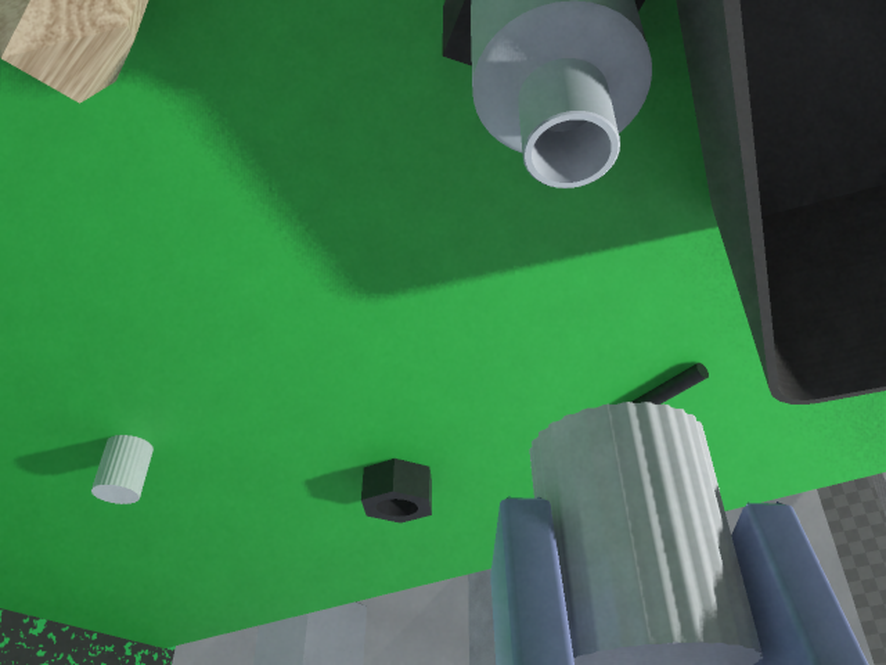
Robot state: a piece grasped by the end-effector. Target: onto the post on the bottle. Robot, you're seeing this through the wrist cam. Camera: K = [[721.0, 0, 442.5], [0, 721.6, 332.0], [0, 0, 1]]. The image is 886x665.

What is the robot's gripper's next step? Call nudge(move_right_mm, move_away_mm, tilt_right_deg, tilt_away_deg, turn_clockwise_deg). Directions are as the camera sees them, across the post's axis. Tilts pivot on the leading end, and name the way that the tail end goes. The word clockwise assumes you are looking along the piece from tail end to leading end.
nudge(0.1, -0.1, -1, -2, 0)
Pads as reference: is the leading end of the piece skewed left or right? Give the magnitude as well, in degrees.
left, 2°
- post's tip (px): (571, 152)
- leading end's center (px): (615, 445)
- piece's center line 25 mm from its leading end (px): (648, 630)
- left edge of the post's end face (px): (523, 162)
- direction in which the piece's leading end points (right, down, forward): [-0.02, -0.81, 0.59]
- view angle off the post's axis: 40°
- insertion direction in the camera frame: [0.01, -0.80, 0.60]
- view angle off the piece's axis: 64°
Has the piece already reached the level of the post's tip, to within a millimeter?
no
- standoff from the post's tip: 64 mm
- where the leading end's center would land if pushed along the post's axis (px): (570, 153)
